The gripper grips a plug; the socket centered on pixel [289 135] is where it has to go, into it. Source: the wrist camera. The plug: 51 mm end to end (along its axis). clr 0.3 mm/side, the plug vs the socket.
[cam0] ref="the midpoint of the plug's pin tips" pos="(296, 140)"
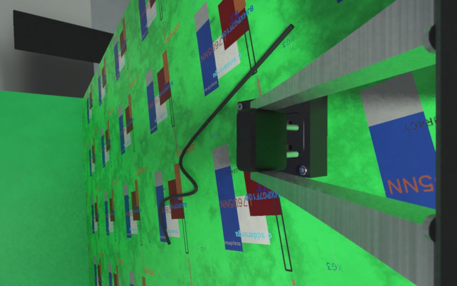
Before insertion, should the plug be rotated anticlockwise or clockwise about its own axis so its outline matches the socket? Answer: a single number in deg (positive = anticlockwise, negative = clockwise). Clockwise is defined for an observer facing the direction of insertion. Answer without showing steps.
0

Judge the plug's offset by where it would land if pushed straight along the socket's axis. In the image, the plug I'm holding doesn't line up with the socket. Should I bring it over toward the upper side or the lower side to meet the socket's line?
upper

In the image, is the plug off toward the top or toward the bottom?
Bottom

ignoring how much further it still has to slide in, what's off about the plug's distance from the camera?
it's too close

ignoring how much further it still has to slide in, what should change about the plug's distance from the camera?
make it farther
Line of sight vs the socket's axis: 39°
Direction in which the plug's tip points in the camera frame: [0.79, 0.01, 0.61]
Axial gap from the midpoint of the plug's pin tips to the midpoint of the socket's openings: 13.2 mm
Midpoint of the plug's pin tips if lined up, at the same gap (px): (277, 135)
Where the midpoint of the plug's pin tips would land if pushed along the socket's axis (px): (307, 141)
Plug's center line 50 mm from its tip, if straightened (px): (244, 140)
